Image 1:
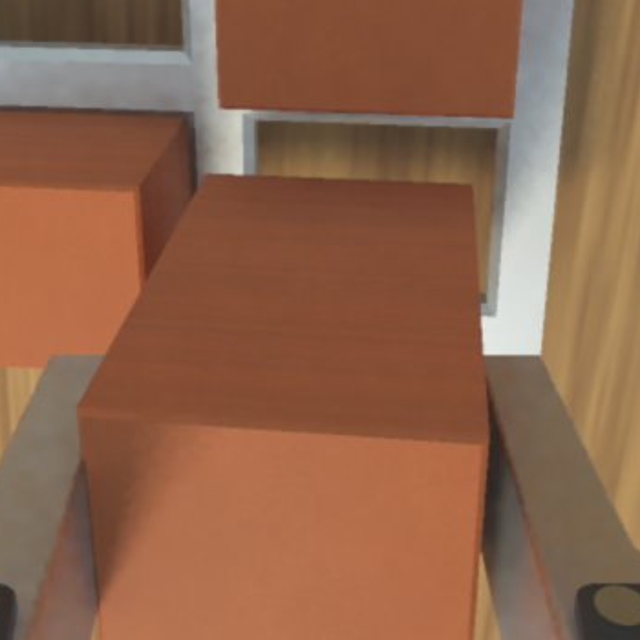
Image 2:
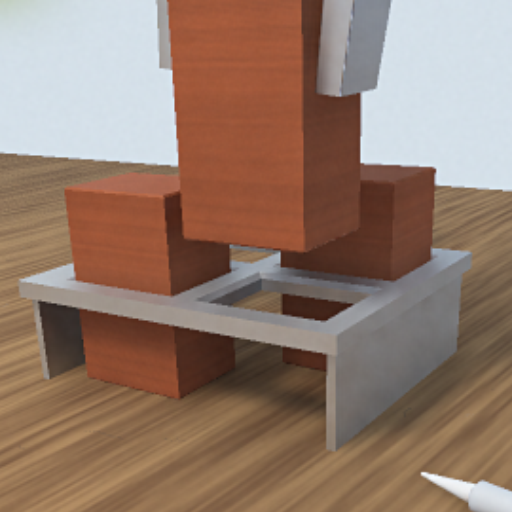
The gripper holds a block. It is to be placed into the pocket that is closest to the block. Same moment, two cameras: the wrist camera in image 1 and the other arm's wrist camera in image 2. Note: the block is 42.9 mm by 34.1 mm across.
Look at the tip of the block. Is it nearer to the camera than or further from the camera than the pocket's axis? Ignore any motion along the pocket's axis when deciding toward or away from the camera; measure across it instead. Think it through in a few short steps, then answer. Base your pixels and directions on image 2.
Image 2: leading end at [272, 235], pocket at [288, 294]
Image 1: leading end at [337, 271], pocket at [372, 217]
Let g be the gap along the axis, d the offset away from image 2's camera, and s the offset to the right in image 2
s ≈ -4.9 mm
In image 2 it looks 18.3 mm out along the axis: 0.96 g + 0.28 d = 18.3
In image 1 it looks 9.8 mm out along the axis: 0.41 g - 0.71 d - 0.57 s = 9.8
Solving: g = 18.8 mm, d = 1.0 mm
So: Further

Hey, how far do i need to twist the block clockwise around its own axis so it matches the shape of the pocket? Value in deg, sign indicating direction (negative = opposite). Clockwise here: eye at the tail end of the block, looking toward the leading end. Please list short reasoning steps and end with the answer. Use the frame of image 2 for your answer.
Across its leading end, its midline runs from [217, 229] to [330, 241]
Matched to the pocket, that would run from [217, 229] to [330, 241]
So it's rolled about 0°
So: 0

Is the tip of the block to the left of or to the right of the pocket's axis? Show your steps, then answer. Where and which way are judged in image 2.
Leading end at [272, 235], pocket at [288, 294]
Gap along the axis ≈ 18.8 mm
Pushed straight in, it lands at [273, 293]
Its miss has a component of 15.4 px to the left
Scale that way ≈ 3.14 px/mm
Offset = 15.4 / 3.14 = 4.9 mm
So: Left

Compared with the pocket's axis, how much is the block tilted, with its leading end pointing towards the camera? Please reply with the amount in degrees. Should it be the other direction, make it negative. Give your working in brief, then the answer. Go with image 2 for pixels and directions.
If it were straight, the block would be seen about 78° from end-on
It's seen about 78° from end-on
Its tail end leans 78 - 78 = 0°
So: 0
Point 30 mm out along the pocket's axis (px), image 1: [360, 294]
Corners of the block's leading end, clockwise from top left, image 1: [211, 175], [467, 186], [457, 363], [218, 348]
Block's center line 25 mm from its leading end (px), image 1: [321, 347]
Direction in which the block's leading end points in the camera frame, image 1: [0.13, -0.38, 0.91]
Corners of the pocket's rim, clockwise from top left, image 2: [201, 299], [261, 273], [375, 288], [322, 319]
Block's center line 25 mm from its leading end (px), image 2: [269, 151]
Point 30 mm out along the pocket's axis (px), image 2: [287, 198]
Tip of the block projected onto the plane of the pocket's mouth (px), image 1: [346, 225]
